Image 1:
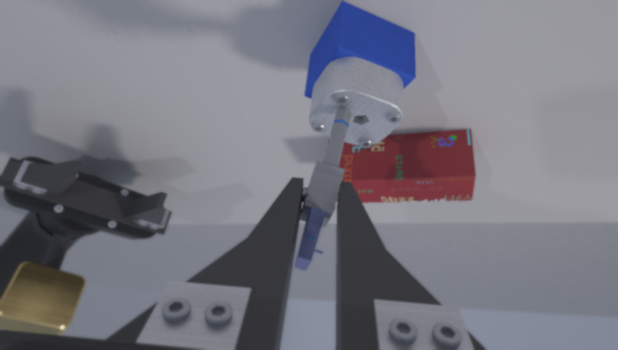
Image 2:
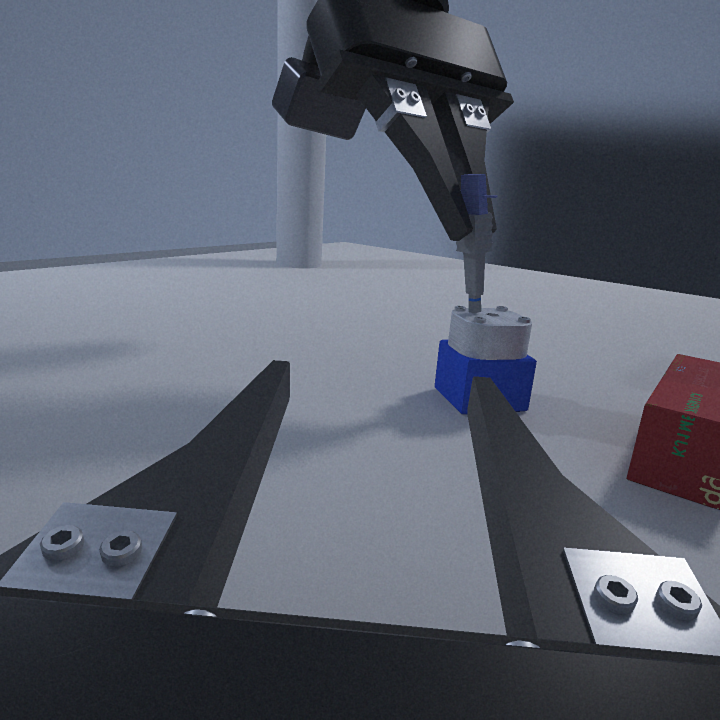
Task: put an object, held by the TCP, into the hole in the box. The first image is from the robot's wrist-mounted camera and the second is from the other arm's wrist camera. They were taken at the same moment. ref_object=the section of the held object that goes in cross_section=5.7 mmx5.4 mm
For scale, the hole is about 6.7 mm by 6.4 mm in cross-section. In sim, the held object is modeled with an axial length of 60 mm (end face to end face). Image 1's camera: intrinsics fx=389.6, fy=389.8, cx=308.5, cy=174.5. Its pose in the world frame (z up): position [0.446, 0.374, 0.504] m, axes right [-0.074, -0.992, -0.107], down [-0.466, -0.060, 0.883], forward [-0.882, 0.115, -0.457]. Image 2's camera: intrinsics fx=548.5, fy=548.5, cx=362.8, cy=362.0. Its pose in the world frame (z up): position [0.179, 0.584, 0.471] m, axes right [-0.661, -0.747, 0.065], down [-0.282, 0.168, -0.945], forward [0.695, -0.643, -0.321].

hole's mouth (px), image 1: [361, 119]
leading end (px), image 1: [344, 112]
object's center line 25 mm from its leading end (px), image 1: [328, 167]
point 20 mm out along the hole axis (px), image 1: [358, 165]
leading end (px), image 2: [474, 311]
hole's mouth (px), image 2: [492, 314]
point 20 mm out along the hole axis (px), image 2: [498, 271]
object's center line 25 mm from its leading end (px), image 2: [474, 257]
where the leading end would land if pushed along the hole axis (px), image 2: [474, 313]
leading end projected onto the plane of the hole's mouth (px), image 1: [344, 110]
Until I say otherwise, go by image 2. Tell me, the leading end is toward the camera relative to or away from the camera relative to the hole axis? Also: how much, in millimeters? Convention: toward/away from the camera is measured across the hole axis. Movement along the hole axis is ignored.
2 mm toward
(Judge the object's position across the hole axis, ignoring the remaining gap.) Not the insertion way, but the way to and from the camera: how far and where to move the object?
2 mm farther from the camera
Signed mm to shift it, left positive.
-8 mm
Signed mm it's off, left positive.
8 mm
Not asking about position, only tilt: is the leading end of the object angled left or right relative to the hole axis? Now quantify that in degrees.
7.7° right
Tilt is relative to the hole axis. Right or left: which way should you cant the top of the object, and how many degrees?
Right, 7.7 degrees
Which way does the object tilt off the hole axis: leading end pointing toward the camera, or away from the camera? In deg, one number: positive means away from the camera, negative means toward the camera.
4.7
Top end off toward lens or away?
toward
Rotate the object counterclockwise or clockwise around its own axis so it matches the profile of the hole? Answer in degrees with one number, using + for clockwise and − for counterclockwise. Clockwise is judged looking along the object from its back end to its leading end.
14.0
